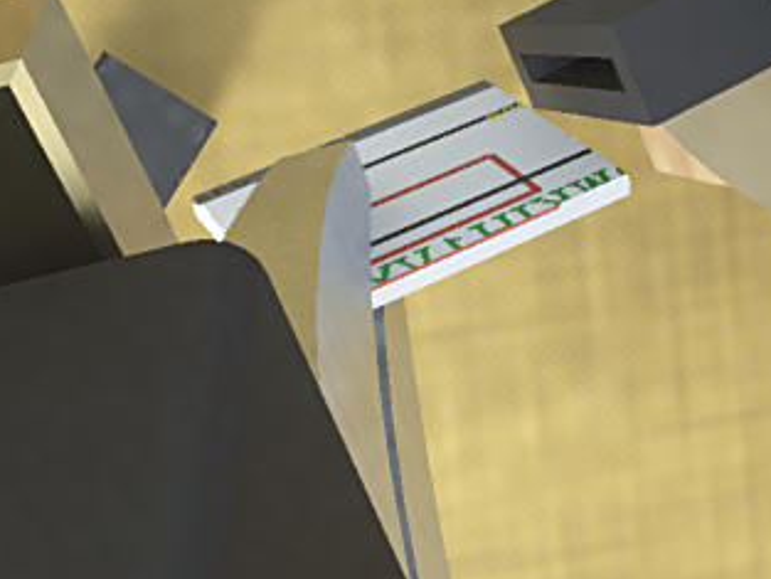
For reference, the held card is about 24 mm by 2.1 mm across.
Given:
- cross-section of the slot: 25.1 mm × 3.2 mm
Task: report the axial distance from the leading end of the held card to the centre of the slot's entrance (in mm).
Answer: 2.8 mm
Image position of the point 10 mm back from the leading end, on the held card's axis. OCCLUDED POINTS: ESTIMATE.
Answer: (462, 171)
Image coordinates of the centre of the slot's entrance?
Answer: (567, 71)
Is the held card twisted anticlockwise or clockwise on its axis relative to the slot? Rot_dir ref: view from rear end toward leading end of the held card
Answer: Clockwise
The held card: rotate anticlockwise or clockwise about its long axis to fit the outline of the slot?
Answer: Anticlockwise
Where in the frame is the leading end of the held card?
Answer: (554, 132)
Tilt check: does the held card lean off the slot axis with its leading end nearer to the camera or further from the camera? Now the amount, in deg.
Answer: Further, 10 degrees
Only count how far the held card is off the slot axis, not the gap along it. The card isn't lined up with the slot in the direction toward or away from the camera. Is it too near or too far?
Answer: Too far
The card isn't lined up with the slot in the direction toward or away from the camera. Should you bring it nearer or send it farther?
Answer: Nearer
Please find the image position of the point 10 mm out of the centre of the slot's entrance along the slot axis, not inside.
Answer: (471, 118)
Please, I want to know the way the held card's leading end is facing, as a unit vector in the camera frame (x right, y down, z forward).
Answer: [0.87, -0.37, 0.33]
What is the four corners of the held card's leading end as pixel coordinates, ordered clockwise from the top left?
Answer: (486, 78), (629, 173), (631, 193), (489, 97)
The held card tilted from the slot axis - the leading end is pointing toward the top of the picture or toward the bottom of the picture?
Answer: Down
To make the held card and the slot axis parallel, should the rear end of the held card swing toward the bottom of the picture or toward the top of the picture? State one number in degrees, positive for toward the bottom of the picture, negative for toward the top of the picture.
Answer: +4
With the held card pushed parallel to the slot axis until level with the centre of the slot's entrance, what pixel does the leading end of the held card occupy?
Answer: (580, 119)
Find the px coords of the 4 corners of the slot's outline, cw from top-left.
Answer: (518, 53), (611, 57), (625, 92), (531, 82)
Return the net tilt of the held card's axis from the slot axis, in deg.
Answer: 11 degrees
